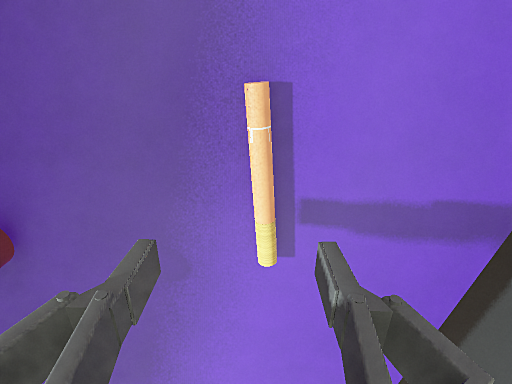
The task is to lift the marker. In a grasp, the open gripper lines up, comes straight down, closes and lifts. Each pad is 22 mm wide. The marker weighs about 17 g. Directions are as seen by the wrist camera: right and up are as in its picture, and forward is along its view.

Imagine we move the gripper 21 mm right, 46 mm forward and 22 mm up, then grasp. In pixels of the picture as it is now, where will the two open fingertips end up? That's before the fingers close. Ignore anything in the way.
[209, 211] and [331, 212]

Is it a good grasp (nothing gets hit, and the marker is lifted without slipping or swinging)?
No

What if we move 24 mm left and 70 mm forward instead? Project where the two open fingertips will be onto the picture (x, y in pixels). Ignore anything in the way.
[159, 236] and [268, 237]

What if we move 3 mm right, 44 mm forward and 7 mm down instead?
[183, 251] and [306, 252]

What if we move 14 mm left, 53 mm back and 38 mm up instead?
[70, 185] and [308, 188]

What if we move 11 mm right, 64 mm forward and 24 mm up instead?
[201, 206] and [313, 208]

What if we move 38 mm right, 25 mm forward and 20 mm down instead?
[230, 278] and [366, 279]

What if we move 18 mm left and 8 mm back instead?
[120, 259] and [286, 261]

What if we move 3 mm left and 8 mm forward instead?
[159, 252] and [308, 254]

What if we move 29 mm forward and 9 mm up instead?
[174, 233] and [306, 234]
